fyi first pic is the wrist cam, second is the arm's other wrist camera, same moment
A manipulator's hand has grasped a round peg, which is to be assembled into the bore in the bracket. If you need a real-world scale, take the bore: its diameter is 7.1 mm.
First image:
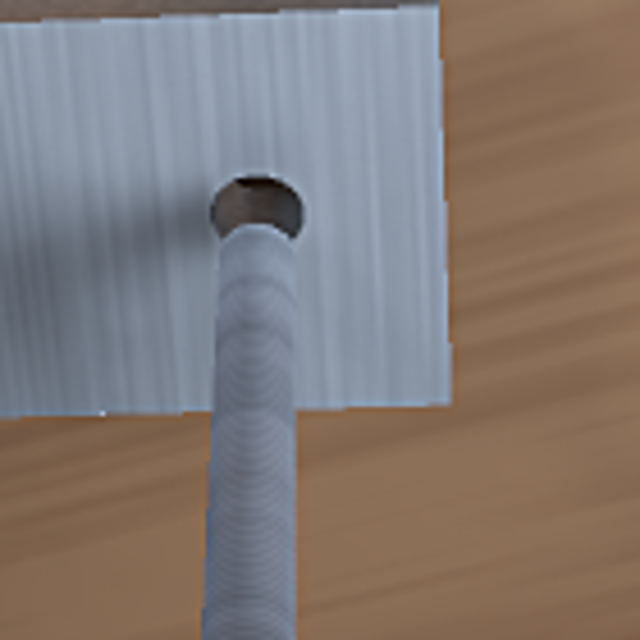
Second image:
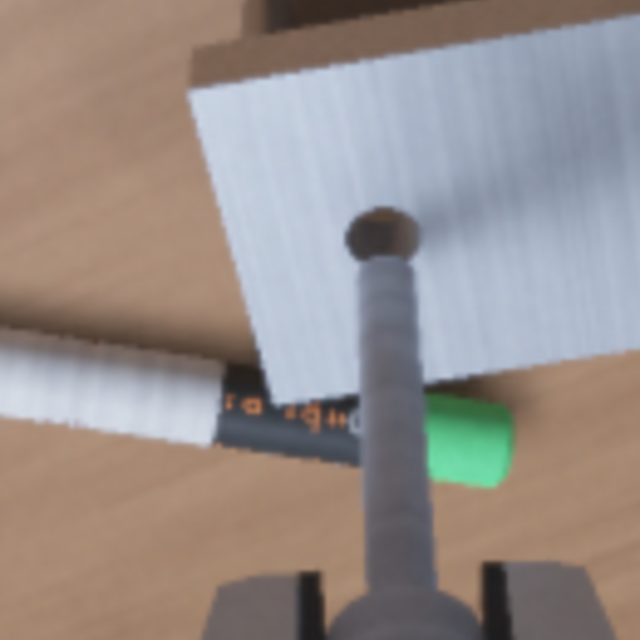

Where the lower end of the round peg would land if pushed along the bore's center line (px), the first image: (257, 206)
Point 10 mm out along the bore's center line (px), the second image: (386, 305)
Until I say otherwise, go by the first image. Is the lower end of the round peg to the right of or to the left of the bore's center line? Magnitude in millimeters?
0.0 mm
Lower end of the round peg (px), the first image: (256, 254)
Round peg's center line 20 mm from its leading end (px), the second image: (393, 425)
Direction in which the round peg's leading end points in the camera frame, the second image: [-0.03, -0.62, 0.79]
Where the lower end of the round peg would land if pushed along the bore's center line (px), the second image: (384, 244)
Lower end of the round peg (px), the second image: (385, 279)
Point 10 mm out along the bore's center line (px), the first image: (255, 306)
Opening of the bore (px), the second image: (383, 238)
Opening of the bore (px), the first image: (257, 214)
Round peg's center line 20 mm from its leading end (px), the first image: (251, 462)
